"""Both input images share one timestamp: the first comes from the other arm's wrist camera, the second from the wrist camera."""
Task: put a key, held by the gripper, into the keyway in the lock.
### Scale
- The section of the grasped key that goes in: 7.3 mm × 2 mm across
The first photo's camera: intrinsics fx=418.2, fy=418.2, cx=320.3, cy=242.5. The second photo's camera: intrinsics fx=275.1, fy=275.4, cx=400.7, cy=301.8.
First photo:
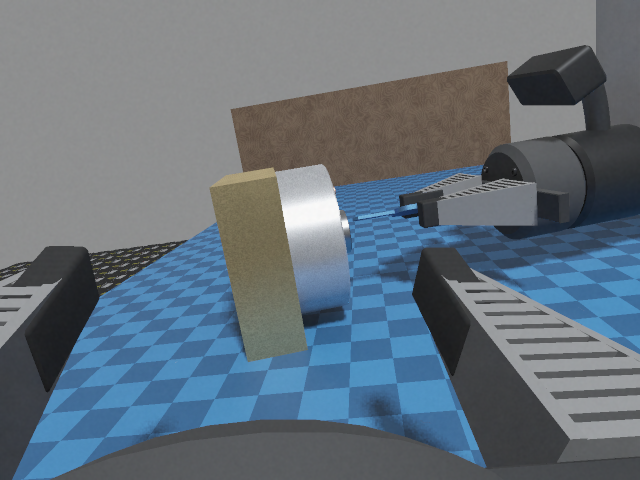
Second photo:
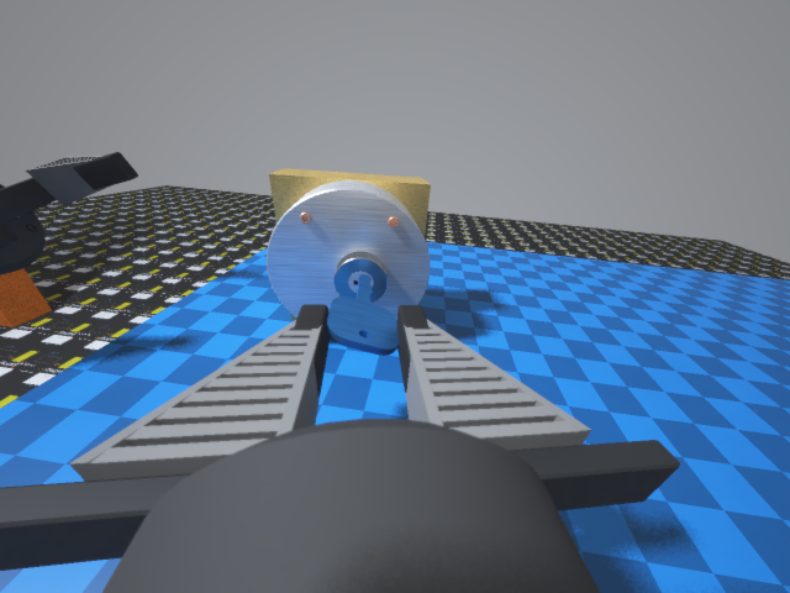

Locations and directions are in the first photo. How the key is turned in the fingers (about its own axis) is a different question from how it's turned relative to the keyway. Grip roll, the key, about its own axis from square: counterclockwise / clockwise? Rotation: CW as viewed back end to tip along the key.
clockwise

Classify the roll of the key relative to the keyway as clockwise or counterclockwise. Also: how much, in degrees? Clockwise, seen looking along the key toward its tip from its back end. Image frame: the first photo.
19° clockwise

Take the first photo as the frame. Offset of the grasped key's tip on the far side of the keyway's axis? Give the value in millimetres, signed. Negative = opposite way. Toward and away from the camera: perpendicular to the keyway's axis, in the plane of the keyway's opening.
1.3
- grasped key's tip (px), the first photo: x=352, y=219
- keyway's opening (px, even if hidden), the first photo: x=346, y=231
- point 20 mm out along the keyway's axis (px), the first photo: x=376, y=225
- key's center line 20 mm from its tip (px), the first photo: x=382, y=214
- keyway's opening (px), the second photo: x=360, y=282
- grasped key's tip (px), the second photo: x=366, y=276
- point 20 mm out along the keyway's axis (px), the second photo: x=360, y=302
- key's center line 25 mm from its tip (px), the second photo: x=364, y=302
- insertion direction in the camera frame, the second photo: [-0.10, -0.51, 0.85]
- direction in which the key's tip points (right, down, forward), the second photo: [-0.09, -0.51, 0.85]
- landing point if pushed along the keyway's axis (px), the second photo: x=366, y=272
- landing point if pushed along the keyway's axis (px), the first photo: x=344, y=221

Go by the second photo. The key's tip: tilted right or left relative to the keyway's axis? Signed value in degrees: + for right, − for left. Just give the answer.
1
